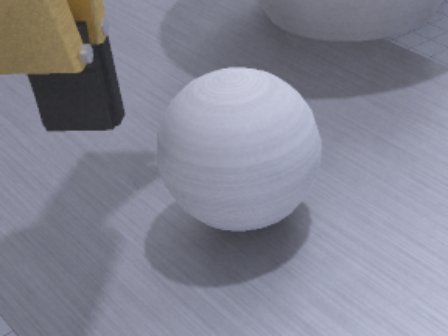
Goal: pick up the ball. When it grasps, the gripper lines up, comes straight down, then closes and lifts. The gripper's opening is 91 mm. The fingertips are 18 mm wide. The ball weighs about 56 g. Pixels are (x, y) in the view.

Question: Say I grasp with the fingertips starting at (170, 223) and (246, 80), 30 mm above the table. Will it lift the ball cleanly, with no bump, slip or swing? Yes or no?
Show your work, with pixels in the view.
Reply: Way in: clear.
The fingers overlap it by 27 mm from their tips.
Width at the pads: 55 mm
Once gripped, the pads press on it about 10° from head-on.
Weight: about 56 g
Center of mass: (239, 149), 9 mm horizontally from the middle of where it's gripped
The pads can hold that.
Answer: Yes
